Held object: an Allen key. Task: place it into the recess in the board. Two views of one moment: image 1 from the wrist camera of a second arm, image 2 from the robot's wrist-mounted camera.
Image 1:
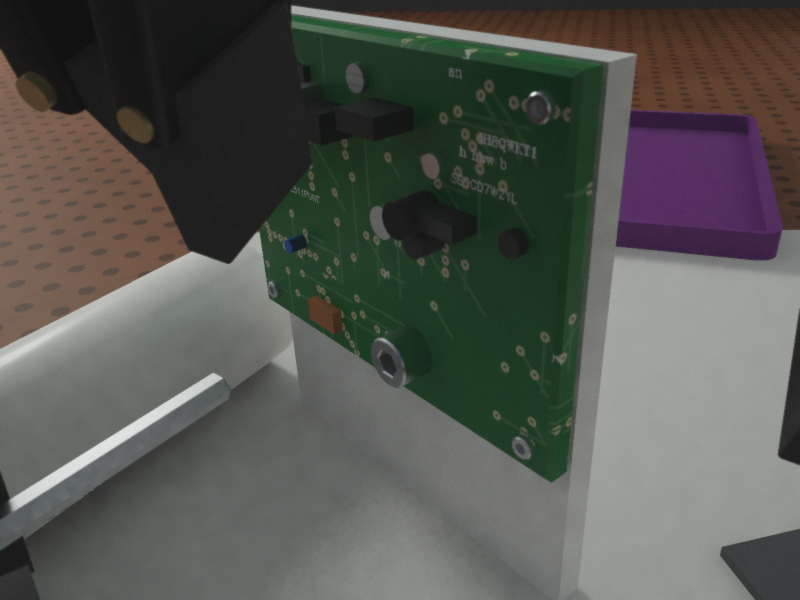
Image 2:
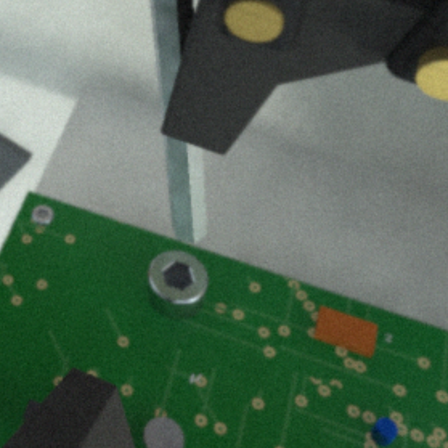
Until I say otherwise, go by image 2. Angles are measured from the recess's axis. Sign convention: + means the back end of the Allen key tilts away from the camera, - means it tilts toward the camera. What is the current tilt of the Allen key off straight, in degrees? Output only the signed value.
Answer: +4
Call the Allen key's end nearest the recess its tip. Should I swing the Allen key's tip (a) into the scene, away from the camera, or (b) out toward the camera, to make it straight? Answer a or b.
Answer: a
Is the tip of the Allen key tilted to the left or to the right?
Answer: The tip is tilted to the right.
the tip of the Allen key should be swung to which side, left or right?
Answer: left
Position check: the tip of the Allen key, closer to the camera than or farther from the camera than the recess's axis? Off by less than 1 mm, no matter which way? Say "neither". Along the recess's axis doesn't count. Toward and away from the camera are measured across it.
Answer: closer
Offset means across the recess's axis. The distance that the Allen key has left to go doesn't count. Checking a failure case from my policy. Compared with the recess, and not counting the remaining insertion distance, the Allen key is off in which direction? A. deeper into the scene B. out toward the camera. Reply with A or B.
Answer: B
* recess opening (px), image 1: (386, 363)
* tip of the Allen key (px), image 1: (222, 385)
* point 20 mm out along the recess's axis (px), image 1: (300, 408)
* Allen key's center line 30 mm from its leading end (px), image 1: (49, 496)
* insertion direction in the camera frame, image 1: [0.76, -0.34, 0.55]
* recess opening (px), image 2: (178, 275)
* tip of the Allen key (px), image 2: (189, 230)
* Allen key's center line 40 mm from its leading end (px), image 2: (172, 16)
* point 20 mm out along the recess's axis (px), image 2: (188, 216)
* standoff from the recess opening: 33 mm
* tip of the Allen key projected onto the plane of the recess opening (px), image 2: (171, 330)
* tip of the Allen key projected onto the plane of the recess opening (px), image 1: (378, 313)
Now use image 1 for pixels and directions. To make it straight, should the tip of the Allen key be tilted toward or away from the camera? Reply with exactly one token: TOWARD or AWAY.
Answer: TOWARD
